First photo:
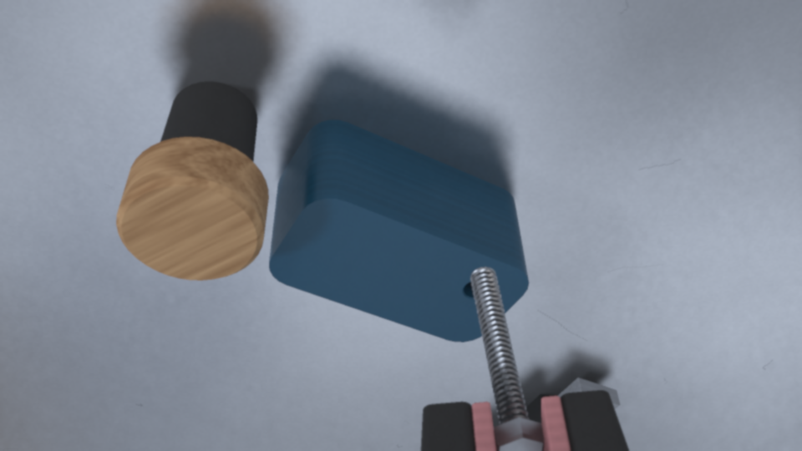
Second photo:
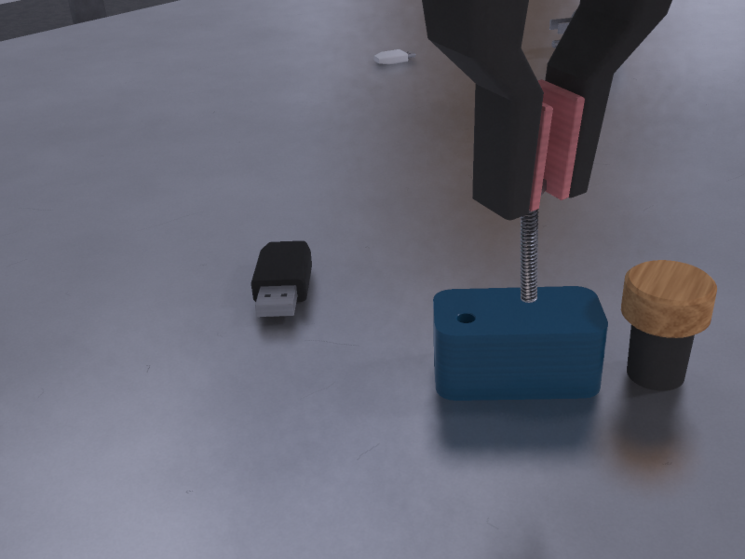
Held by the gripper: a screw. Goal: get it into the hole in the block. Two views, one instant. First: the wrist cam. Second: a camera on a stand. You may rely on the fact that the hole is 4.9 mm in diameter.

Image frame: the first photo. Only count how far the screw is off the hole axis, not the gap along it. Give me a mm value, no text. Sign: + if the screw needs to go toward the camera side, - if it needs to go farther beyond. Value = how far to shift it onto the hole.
-23.2
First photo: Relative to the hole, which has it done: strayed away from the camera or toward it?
toward
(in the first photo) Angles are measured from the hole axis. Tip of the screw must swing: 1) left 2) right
2
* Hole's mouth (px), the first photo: [476, 290]
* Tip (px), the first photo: [483, 275]
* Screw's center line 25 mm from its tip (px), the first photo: [512, 414]
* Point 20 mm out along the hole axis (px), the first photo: [487, 379]
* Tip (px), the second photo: [528, 298]
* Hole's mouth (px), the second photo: [465, 317]
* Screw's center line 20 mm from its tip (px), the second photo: [529, 223]
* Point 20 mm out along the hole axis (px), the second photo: [466, 251]
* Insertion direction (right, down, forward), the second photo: [0.05, 0.86, 0.50]
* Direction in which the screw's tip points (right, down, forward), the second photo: [0.10, 0.84, 0.53]
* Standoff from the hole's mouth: 17.5 mm
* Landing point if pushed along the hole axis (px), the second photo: [525, 359]
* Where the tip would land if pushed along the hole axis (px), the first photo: [473, 197]
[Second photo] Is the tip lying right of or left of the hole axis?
Right
